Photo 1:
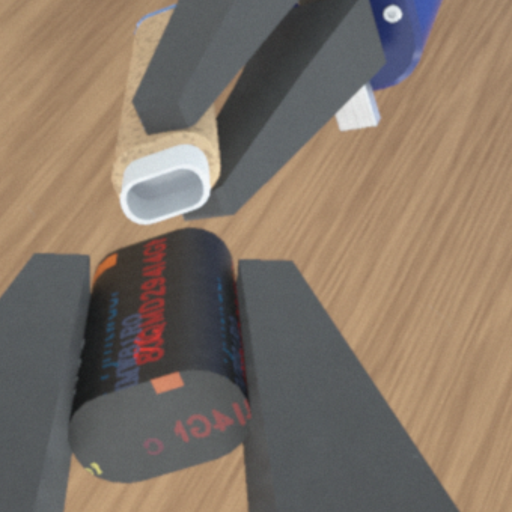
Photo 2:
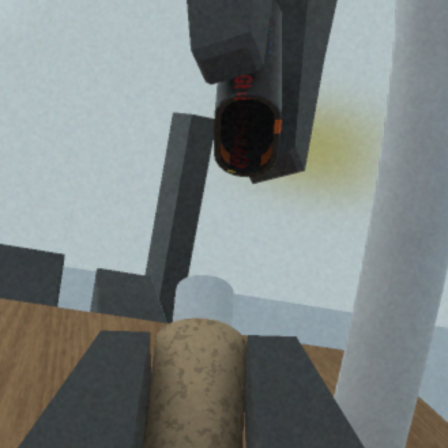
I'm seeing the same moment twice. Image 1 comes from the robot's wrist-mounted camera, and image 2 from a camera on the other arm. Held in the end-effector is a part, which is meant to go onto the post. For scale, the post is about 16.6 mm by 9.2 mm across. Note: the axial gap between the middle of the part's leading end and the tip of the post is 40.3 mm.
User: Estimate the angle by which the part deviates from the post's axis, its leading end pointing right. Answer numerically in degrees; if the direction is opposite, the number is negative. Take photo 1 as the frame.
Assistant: 0
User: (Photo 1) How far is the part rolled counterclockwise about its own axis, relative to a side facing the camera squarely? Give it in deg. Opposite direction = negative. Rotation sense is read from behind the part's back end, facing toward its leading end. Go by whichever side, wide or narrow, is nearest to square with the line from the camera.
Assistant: 22
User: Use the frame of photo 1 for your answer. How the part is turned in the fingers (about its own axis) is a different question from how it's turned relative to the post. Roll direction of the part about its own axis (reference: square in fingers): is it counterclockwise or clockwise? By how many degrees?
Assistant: counterclockwise, 22 degrees
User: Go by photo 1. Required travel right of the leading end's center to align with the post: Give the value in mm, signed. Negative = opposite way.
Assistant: -0.2
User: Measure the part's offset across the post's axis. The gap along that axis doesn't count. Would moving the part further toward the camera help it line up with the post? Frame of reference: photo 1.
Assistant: No
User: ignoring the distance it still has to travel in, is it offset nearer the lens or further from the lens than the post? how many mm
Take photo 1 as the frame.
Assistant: nearer the lens, 6.1 mm
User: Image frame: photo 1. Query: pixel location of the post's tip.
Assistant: [165, 194]
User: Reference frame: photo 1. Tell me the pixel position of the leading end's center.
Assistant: [163, 275]
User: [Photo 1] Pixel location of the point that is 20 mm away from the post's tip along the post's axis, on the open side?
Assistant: [163, 245]
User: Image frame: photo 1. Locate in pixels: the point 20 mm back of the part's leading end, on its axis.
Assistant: [161, 357]
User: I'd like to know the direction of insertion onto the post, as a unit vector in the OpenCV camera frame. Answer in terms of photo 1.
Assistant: [-0.03, -0.47, 0.88]
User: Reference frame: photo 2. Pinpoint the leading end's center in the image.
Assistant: [246, 137]
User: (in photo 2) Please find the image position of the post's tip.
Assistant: [204, 309]
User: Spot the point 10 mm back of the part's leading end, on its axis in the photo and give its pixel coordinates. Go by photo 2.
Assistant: [248, 105]
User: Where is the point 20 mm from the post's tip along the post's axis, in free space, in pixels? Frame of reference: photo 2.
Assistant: [211, 222]
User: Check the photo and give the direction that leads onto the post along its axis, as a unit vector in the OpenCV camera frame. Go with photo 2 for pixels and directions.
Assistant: [-0.04, 0.80, -0.60]
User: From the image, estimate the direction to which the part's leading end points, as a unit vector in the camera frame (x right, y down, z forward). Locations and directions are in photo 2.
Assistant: [-0.04, 0.80, -0.60]
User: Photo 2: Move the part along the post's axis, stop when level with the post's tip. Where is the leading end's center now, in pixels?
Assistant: [239, 301]
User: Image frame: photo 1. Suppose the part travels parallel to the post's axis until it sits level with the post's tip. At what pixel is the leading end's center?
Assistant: [167, 163]
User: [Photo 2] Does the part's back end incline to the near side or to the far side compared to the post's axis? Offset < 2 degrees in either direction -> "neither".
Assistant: neither
